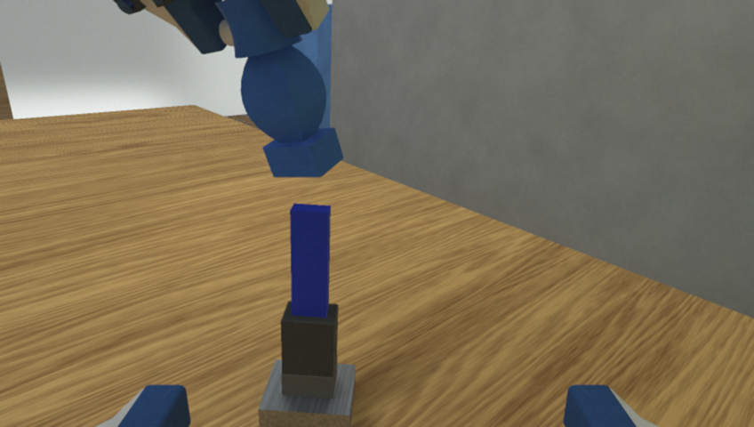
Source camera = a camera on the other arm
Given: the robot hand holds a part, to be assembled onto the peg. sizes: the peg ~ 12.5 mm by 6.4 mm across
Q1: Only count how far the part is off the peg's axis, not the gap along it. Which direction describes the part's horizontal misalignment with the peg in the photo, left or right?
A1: Left
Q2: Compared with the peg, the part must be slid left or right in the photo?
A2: Right
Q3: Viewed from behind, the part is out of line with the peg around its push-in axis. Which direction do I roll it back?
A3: Counterclockwise
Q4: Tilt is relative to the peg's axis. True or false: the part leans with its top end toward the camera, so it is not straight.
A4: True
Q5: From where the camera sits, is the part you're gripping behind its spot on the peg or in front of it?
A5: Behind
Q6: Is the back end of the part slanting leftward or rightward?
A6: It slants leftward.
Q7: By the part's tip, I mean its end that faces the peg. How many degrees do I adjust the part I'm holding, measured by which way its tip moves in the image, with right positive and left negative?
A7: -17°
